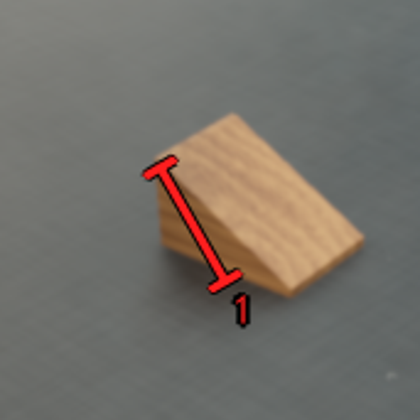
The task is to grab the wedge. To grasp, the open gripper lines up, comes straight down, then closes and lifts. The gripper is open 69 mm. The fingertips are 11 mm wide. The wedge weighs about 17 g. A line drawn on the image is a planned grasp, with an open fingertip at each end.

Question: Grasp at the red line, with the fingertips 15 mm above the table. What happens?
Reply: It slips out as the fingers close.
